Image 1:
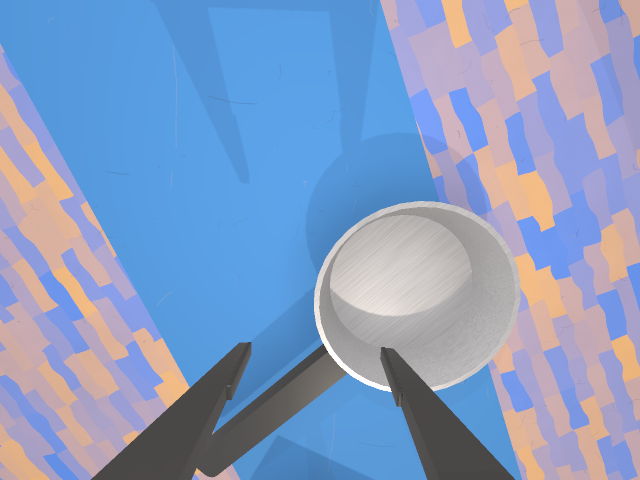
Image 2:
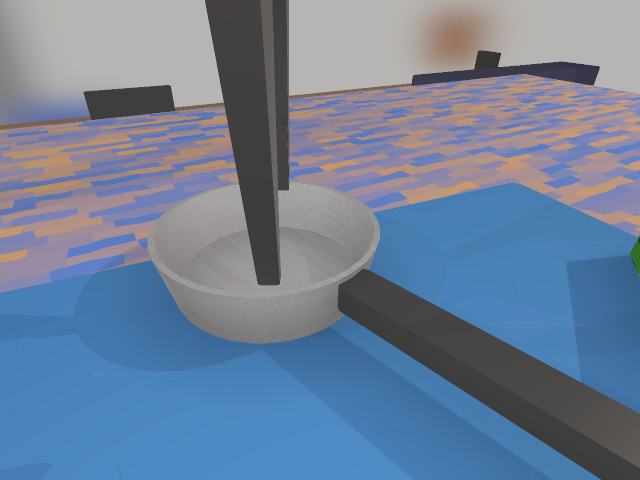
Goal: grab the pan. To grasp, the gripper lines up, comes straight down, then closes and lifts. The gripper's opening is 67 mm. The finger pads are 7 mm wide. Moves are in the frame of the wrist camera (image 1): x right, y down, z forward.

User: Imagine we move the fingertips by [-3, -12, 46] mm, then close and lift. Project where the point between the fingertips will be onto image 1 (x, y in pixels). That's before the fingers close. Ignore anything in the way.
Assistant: [312, 304]

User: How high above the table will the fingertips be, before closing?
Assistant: 25 mm

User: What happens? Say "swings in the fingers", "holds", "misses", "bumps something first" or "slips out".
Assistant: swings in the fingers
